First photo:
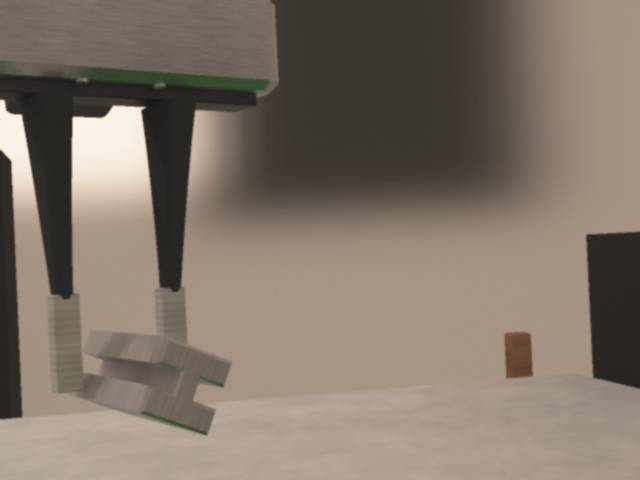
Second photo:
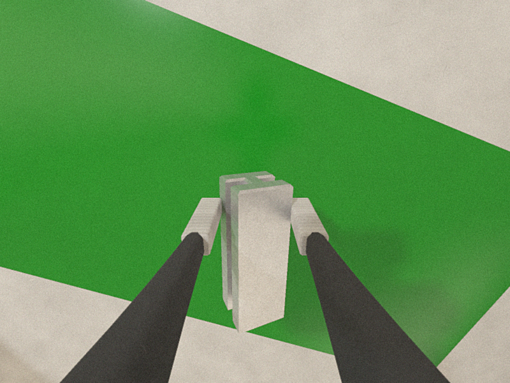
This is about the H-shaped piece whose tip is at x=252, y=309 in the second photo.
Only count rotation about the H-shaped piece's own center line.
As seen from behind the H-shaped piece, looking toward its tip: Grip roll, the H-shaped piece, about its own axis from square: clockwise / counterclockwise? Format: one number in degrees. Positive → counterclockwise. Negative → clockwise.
25
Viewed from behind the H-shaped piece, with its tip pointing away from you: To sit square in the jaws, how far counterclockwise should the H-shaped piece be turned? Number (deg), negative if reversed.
-25
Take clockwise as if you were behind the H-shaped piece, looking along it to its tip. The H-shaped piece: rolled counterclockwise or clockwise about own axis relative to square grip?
Counterclockwise
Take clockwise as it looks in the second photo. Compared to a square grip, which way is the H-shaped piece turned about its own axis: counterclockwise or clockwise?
Counterclockwise
